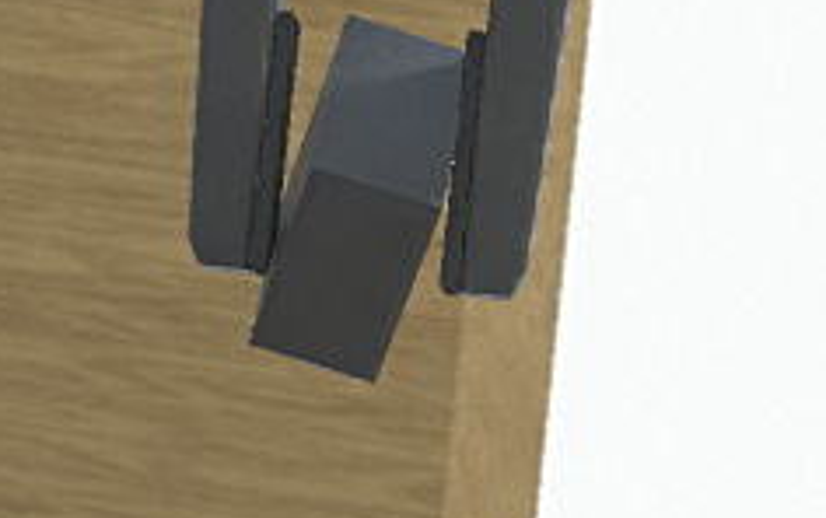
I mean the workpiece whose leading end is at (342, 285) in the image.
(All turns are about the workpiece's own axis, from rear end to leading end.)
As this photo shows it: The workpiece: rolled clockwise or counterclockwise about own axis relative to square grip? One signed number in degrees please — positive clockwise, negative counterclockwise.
+14
